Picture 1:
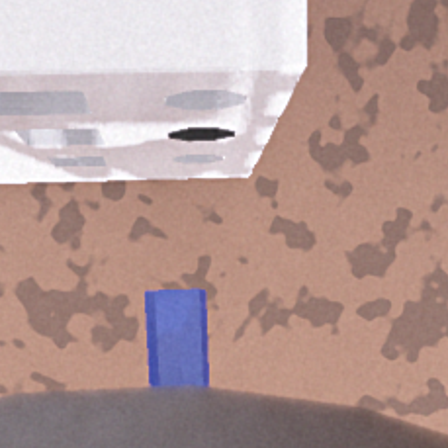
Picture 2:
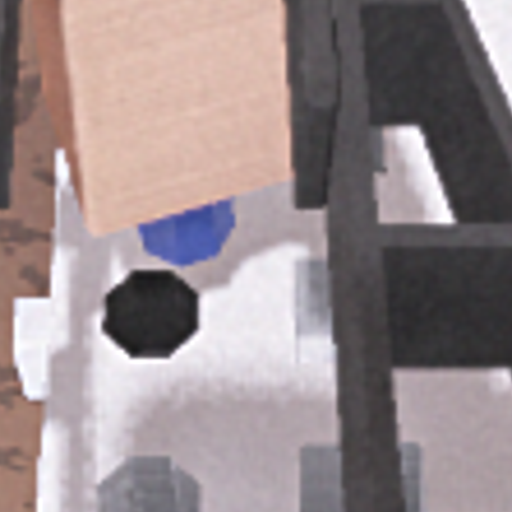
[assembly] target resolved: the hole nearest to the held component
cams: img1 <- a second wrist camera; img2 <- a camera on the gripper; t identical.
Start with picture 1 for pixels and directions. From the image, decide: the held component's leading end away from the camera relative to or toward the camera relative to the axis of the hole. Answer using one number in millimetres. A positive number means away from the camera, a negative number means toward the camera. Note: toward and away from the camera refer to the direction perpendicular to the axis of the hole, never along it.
-4.0
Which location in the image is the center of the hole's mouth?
(201, 134)
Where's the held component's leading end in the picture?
(175, 290)
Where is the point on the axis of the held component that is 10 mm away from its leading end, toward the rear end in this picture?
(178, 355)
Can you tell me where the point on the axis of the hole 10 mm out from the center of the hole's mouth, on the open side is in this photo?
(203, 203)
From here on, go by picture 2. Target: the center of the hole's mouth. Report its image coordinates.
(151, 313)
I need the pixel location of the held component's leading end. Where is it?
(185, 225)
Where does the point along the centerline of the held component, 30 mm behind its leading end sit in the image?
(163, 34)
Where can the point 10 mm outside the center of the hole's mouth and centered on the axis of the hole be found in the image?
(143, 263)
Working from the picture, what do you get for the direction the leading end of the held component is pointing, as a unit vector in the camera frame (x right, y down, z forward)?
[0.08, 0.70, 0.71]
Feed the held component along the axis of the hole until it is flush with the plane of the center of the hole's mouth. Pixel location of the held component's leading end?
(198, 345)
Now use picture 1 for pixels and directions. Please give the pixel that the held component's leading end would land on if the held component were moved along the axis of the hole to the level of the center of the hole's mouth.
(167, 129)
